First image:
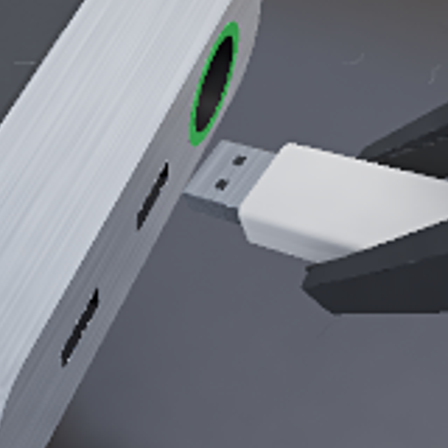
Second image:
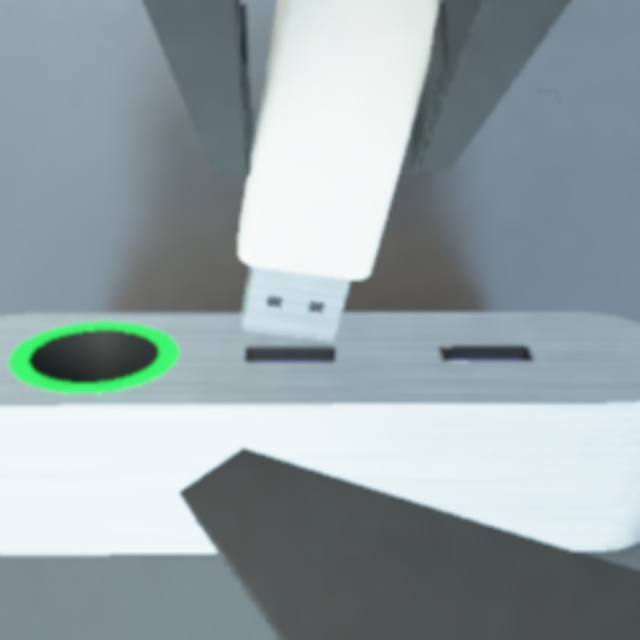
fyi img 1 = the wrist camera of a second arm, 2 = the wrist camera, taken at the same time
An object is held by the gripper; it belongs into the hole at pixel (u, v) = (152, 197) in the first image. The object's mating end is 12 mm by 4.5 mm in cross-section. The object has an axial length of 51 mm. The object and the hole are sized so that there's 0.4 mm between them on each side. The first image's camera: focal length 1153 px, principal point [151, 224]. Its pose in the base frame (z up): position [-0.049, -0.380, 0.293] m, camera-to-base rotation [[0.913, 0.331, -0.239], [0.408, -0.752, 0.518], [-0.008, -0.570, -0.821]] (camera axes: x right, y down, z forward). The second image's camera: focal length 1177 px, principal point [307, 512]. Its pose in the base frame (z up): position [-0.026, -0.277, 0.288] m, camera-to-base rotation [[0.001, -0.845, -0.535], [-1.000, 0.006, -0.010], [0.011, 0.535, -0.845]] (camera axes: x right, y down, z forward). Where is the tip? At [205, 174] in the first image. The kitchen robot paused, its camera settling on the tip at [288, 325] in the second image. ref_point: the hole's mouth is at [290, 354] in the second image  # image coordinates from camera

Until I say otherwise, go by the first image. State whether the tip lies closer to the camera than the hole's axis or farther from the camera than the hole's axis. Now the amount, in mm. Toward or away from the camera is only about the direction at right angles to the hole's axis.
closer, 8.9 mm
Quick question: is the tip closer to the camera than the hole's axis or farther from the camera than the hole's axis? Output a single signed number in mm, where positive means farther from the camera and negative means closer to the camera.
-8.9
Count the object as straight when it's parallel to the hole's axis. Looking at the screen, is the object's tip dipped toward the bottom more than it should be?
Yes
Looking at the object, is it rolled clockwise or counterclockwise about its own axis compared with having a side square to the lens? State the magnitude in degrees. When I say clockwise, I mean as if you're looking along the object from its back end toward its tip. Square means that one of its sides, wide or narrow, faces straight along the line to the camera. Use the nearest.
clockwise, 36 degrees
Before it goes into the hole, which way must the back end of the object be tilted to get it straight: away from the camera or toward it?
The back end must be tilted 22° away from the camera.
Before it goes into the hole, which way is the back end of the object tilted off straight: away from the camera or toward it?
The back end is tilted 22° toward the camera.
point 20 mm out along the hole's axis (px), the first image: [263, 236]
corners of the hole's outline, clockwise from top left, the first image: [167, 160], [167, 178], [137, 234], [136, 216]
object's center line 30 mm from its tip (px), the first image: [371, 220]
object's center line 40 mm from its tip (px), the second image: [351, 42]
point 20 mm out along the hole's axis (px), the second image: [289, 216]
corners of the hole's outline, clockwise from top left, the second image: [245, 347], [334, 346], [336, 362], [244, 362]
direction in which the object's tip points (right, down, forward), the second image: [-0.17, 0.61, 0.78]
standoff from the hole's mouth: 9.2 mm
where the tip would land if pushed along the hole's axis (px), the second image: [288, 389]
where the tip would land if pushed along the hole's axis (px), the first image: [152, 156]
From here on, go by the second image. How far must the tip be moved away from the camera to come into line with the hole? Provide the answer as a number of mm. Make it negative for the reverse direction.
10.9
